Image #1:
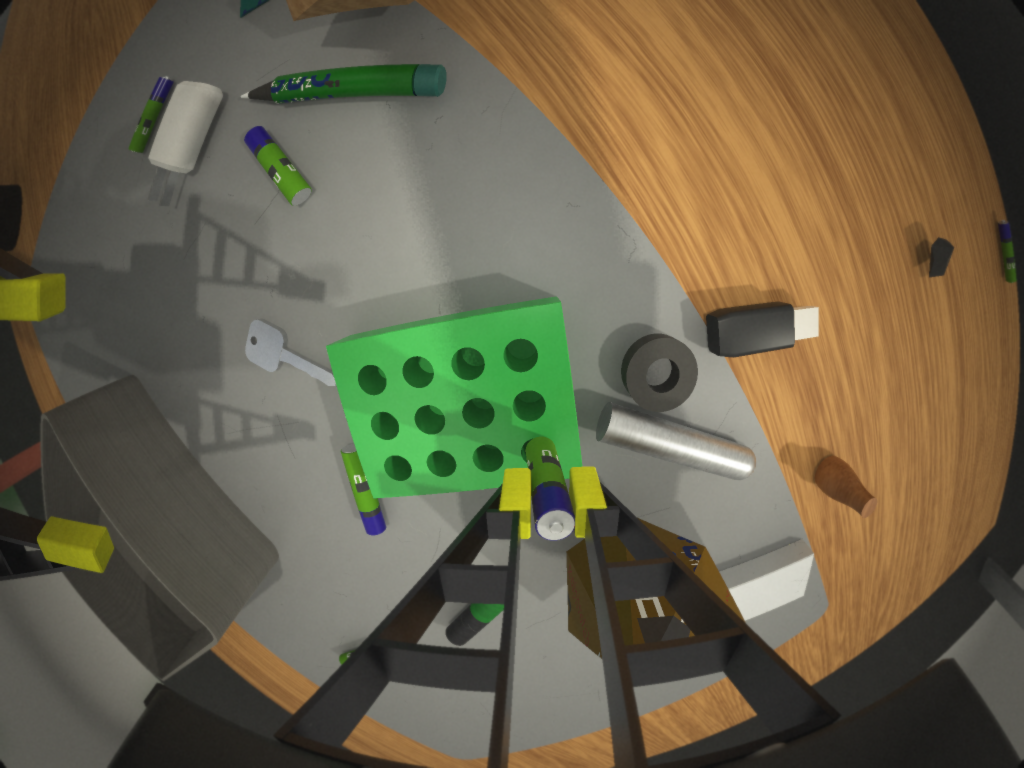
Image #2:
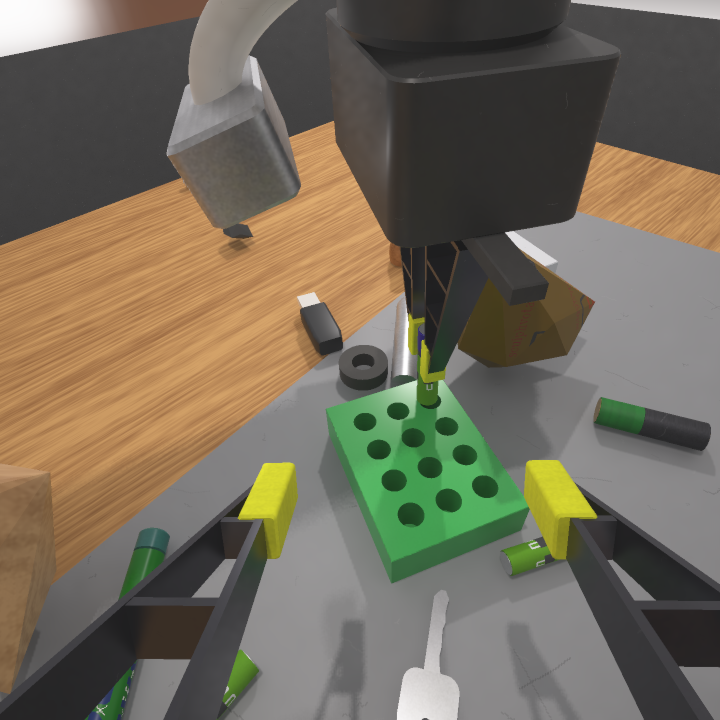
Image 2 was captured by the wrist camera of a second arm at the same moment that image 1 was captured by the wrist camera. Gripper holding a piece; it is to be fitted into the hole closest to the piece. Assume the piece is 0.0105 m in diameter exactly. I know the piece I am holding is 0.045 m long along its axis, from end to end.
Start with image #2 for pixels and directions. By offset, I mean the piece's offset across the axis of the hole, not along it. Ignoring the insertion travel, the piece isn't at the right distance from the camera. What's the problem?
It's too far from the camera.
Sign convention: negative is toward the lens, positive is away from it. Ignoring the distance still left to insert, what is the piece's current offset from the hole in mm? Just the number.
0.7
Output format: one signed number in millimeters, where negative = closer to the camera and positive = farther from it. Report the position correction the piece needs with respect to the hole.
-0.7
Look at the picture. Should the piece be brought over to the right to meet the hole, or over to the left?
right
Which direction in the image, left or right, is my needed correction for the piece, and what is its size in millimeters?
Right, 1.6 mm
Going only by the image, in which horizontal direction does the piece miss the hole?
Leftward
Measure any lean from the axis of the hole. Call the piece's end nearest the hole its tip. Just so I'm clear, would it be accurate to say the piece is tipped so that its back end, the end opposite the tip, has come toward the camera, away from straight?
No
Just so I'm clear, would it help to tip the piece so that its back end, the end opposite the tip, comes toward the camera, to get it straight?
Yes
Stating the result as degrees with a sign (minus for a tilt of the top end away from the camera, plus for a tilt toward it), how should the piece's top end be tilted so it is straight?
+4°
